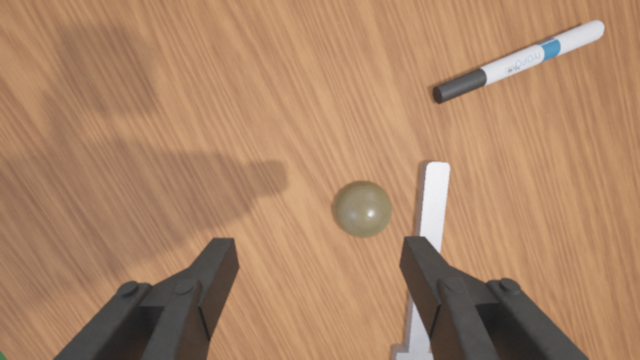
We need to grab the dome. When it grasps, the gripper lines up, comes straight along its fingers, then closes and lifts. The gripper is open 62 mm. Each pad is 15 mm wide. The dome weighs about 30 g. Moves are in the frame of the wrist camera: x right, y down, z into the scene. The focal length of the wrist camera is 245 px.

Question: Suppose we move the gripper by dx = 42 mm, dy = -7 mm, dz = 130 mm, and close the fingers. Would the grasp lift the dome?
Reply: No.

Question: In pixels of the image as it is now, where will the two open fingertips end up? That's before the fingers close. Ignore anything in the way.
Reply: (331, 203) and (399, 202)
